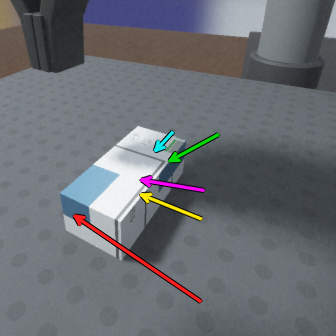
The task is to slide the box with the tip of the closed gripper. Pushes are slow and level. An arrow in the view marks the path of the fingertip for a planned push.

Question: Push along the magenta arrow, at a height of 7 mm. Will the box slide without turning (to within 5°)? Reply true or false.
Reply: false
